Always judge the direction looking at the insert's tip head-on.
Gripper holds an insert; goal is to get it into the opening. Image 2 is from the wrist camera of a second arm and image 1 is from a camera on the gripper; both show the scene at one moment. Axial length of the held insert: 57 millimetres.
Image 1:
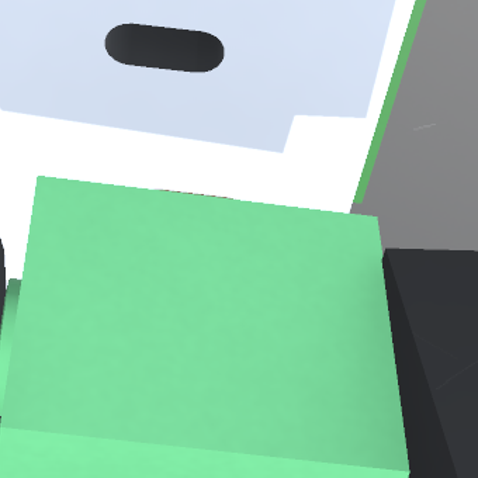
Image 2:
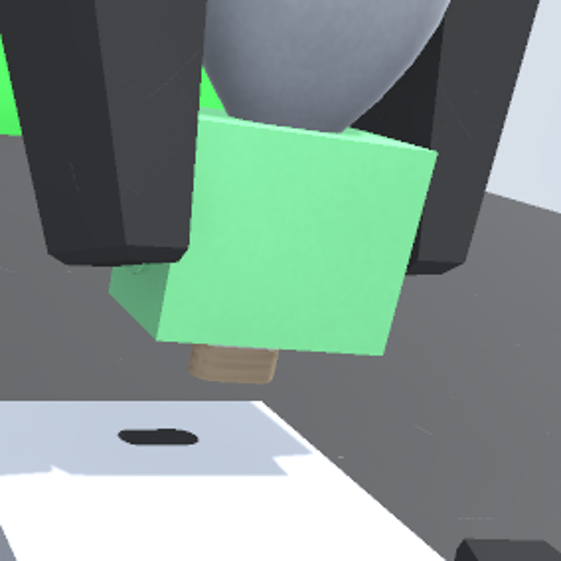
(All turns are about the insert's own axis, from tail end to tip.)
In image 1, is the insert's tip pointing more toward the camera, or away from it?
away

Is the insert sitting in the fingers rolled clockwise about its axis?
no

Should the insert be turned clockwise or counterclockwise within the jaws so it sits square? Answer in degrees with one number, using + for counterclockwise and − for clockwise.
-8.4
